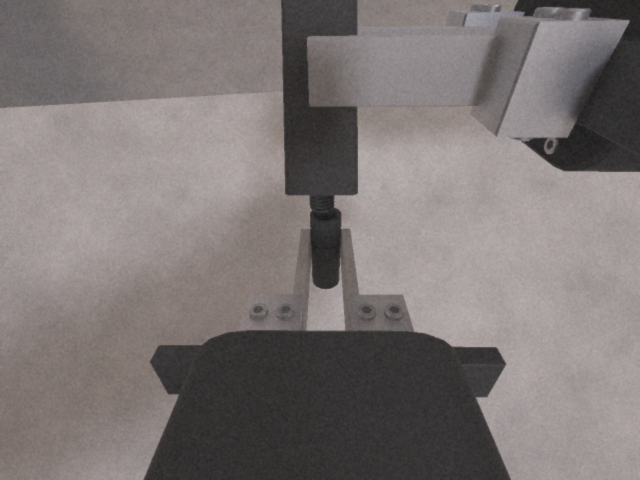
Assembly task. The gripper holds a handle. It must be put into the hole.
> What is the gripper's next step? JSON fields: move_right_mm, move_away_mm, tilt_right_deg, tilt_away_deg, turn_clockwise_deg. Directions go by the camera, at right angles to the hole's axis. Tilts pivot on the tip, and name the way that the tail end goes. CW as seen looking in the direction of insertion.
{"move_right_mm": 1.5, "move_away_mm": 9.0, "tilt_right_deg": 0, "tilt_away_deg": 3, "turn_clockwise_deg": 0}
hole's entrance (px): (325, 214)
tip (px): (322, 206)
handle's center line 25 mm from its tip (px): (321, 144)
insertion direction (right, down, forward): [0.01, 0.80, 0.60]
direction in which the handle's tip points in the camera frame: [0.01, 0.77, 0.64]
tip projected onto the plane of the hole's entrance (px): (322, 225)
